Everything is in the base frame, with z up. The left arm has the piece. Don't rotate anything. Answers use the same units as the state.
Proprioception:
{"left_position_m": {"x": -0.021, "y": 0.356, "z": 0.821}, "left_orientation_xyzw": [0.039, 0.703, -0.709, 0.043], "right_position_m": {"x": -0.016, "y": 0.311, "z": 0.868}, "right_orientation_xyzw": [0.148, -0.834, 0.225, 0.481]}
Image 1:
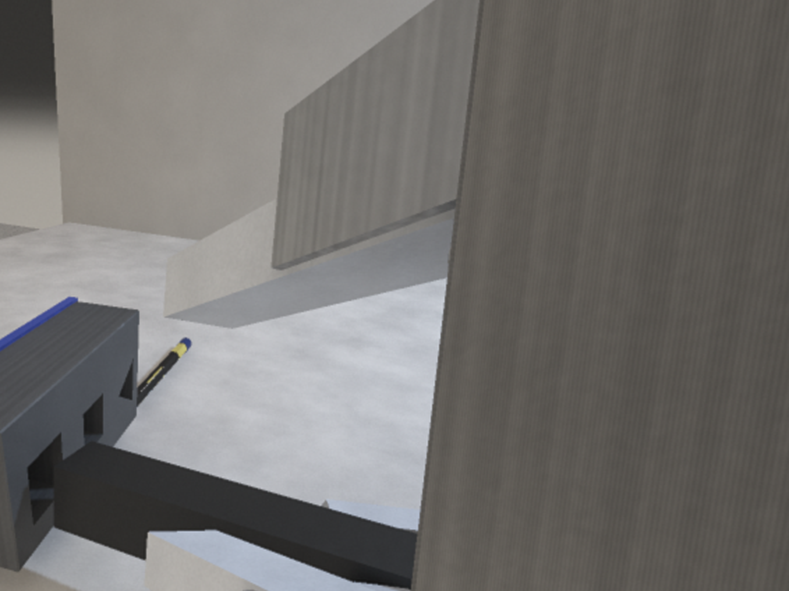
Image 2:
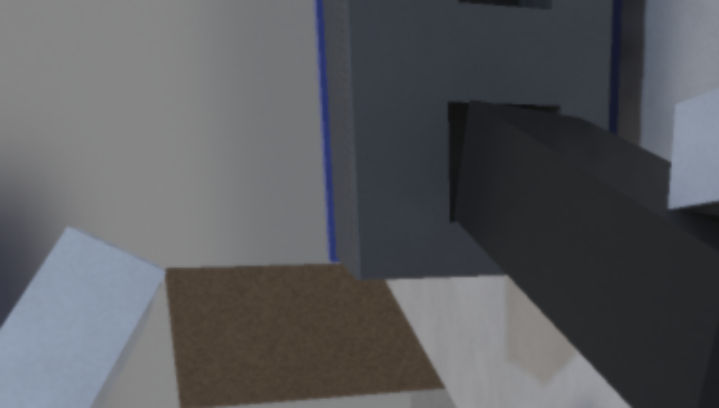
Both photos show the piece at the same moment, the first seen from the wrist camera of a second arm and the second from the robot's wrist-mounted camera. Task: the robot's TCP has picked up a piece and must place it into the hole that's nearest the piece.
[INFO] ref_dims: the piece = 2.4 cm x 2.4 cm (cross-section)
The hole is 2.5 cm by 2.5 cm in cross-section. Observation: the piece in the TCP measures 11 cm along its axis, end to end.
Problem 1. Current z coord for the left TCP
0.821 m
